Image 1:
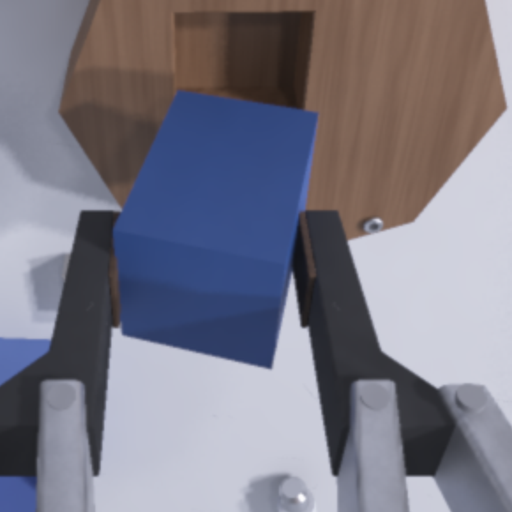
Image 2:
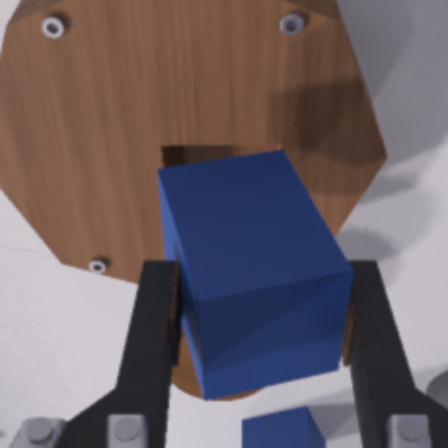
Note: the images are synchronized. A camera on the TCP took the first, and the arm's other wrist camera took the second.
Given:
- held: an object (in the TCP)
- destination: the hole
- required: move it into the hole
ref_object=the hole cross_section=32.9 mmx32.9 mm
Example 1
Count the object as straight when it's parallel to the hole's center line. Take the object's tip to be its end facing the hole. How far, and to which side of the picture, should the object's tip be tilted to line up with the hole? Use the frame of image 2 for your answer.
15° to the right

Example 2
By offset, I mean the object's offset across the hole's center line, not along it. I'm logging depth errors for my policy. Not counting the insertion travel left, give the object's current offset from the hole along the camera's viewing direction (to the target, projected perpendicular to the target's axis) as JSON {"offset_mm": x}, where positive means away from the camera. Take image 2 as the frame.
{"offset_mm": -10.4}

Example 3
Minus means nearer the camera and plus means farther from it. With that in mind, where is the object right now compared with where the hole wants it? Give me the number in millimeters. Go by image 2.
-10.4 mm

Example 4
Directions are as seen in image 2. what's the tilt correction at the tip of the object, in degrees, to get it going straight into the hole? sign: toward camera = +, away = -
+2°
